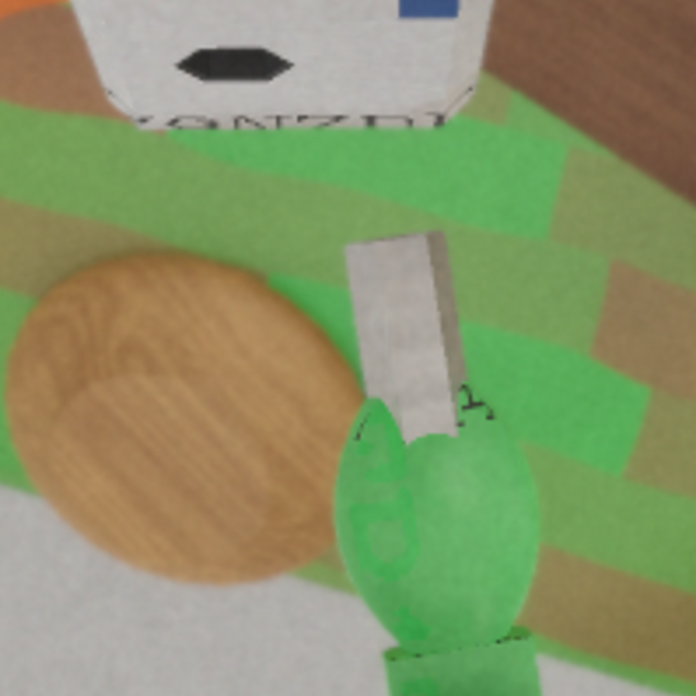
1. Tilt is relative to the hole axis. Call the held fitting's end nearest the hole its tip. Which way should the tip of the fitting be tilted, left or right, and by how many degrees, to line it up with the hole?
Right, 8 degrees

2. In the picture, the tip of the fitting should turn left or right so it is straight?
right

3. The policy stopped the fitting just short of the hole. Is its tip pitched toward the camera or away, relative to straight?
Its tip is pitched toward the camera.

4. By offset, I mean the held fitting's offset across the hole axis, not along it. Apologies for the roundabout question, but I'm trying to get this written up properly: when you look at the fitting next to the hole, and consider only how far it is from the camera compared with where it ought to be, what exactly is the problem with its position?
It's too far from the camera

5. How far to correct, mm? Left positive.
8.7 mm

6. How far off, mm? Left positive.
-8.7 mm
